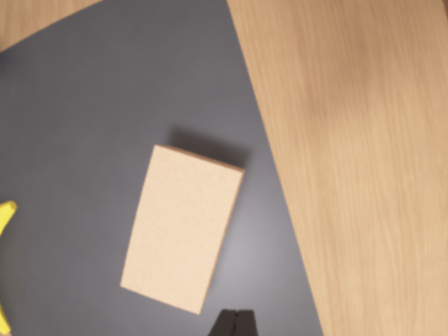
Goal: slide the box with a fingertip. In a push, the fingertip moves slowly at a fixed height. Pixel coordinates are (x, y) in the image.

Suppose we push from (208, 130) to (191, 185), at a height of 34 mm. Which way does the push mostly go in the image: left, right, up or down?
down

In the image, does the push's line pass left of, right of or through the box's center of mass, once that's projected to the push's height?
Through it

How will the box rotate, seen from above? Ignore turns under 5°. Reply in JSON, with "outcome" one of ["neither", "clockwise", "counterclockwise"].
{"outcome": "neither"}
